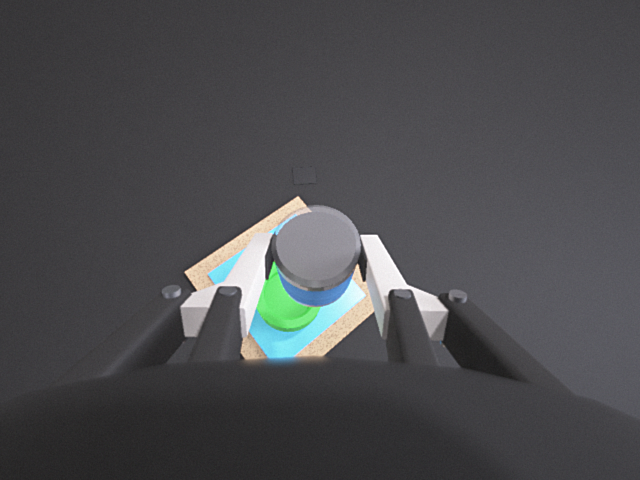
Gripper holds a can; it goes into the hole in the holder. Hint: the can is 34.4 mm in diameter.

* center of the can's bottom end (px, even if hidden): (315, 272)
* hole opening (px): (289, 291)
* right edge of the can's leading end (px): (346, 273)
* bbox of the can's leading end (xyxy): [284, 244, 346, 303]
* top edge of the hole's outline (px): (289, 267)
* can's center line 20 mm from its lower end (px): (315, 258)
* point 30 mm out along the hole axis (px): (288, 280)
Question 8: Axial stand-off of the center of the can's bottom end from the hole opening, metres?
Hard to tell from nearly end-on: about 0.0670 to 0.0920 m. A side view would settle it.
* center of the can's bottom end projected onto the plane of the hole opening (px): (308, 304)
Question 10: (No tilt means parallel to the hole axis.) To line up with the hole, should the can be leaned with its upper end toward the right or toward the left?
Its upper end should be leaned toward the right.
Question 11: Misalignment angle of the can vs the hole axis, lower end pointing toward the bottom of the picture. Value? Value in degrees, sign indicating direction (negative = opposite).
1.7
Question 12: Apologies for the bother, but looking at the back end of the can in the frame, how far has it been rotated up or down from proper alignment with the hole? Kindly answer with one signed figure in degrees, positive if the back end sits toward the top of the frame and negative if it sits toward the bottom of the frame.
+1.7°
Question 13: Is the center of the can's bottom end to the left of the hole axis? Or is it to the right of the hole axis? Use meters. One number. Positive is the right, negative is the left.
0.0138
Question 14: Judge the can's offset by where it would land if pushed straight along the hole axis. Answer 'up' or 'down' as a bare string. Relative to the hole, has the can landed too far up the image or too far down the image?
down
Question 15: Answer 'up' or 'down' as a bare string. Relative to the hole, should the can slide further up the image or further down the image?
up
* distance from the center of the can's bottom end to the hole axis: 0.0165 m
